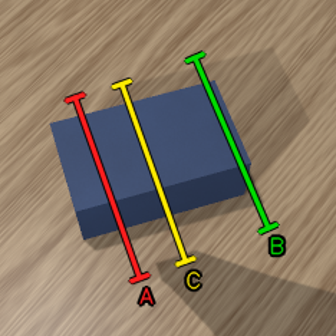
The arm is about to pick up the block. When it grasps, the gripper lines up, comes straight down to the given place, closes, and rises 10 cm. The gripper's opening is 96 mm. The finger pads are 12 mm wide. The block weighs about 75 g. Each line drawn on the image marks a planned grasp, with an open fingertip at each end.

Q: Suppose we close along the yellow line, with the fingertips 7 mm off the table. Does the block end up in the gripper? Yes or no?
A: Yes
